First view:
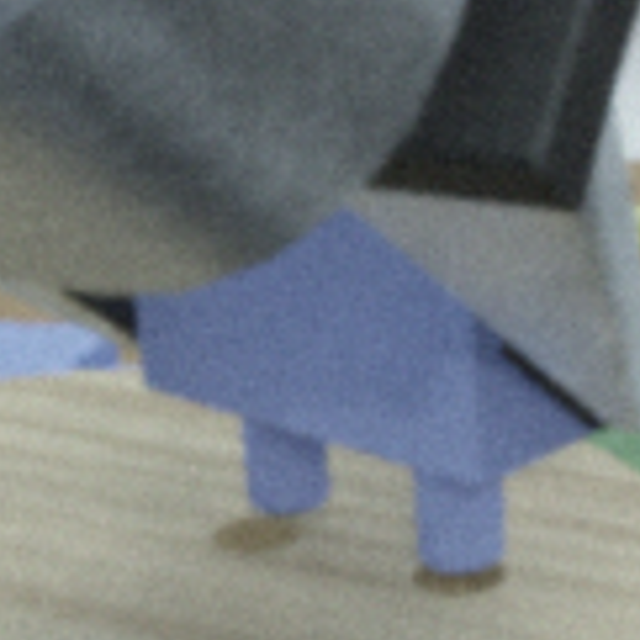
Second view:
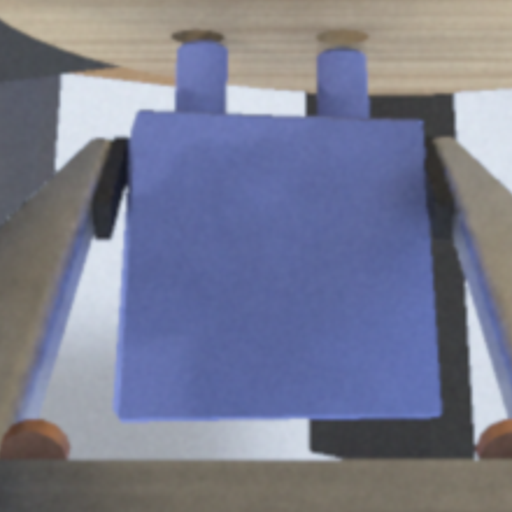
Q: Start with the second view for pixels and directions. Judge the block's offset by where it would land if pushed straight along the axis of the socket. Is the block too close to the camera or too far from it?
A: Too far
